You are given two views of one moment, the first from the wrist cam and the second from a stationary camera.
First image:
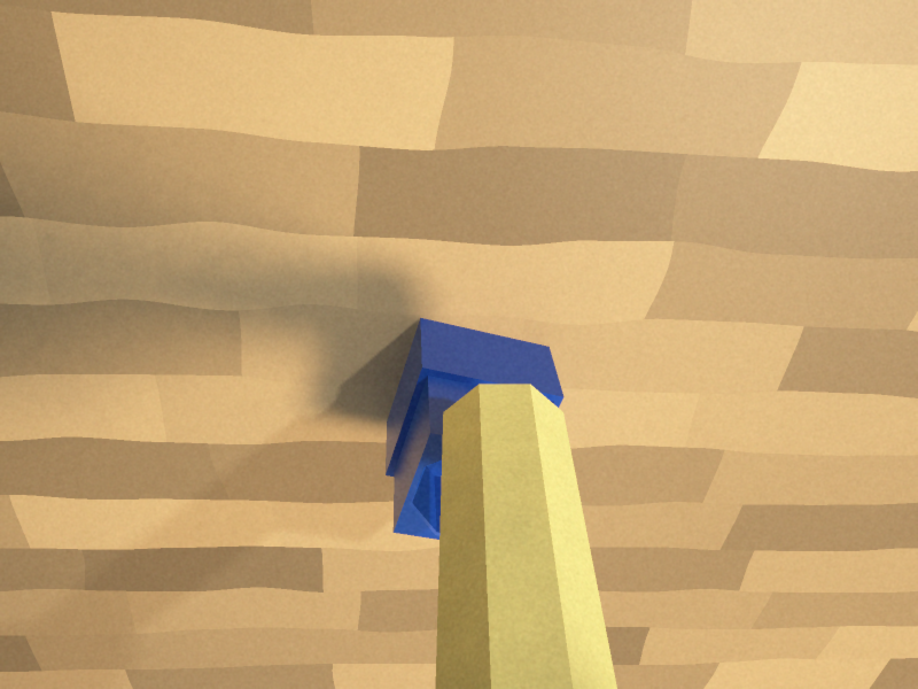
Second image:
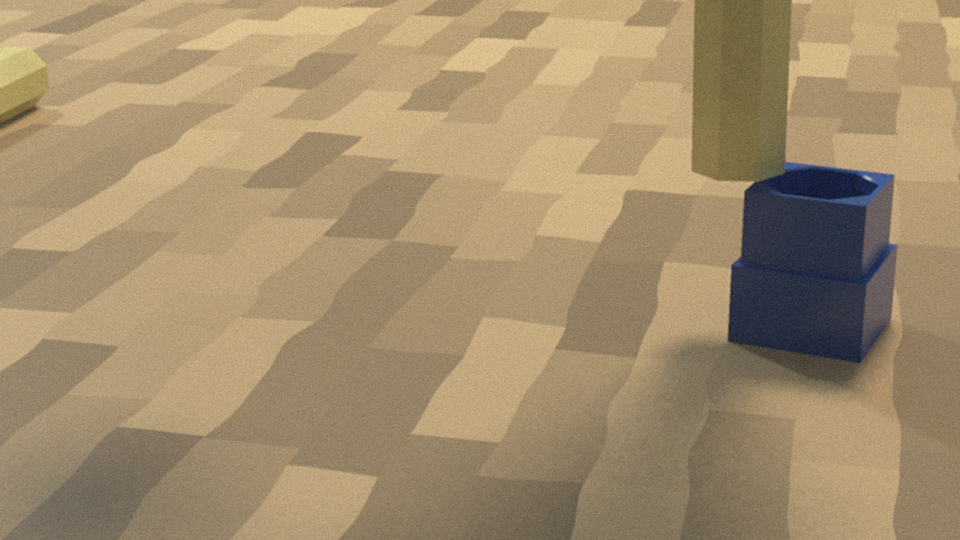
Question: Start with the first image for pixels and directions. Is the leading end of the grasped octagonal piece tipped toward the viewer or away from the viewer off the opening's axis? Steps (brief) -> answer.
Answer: Leading end at [502, 431]
50 mm back along its center line: [518, 636]
If it were straight, that would be at [537, 640]
The difference has a component of 5.0 px toward the viewer
At about 3.64 px/mm, that's 5.0 / 3.64 = 1.4 mm
Its back end leans asin(1.4 / 50) = 2° that way, so its leading end points away from the viewer
Answer: Away
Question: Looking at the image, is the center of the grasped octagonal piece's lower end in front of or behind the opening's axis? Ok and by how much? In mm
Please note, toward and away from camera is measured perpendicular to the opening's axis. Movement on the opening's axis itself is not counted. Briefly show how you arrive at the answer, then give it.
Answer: The first image: leading end at [502, 431], opening at [478, 497]
The second image: leading end at [738, 165], opening at [820, 182]
Let g be the gap along the axis, d the offset away from the first image's camera, and s the offset to the right in the first image
s ≈ 7.4 mm
In the first image it looks -13.3 mm out along the axis: 0.73 g + 0.68 d - 0.02 s = -13.3
In the second image it looks -23.0 mm across the axis (right is positive): 0.98 d - 0.18 s = -23.0
Solving: g = 2.6 mm, d = -22.1 mm
Answer: In front, 22.1 mm
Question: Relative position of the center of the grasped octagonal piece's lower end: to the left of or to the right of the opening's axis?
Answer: Right
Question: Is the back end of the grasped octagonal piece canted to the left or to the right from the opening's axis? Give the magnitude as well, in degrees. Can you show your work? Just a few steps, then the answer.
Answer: Leading end at [502, 431]
50 mm back along its center line: [518, 636]
If it were straight, that would be at [537, 640]
The difference has a component of 18.5 px to the left
At about 6.27 px/mm, that's 18.5 / 6.27 = 3.0 mm
Its back end leans asin(3.0 / 50) = 3° that way, so its leading end points to the right
Answer: Left, 3°
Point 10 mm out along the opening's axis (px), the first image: [482, 529]
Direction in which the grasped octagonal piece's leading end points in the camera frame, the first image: [0.00, -0.55, 0.83]
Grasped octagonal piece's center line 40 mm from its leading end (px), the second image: [742, 26]
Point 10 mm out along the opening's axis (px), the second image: [823, 147]
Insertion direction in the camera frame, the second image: [0.00, 0.94, 0.33]
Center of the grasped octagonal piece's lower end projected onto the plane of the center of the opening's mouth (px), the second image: [737, 174]
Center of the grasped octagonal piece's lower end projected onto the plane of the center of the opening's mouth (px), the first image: [501, 423]
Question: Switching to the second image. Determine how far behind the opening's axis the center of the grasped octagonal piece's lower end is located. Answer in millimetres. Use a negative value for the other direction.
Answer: 3.8
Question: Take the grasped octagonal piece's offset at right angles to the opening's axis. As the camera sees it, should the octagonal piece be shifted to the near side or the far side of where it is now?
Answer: the near side
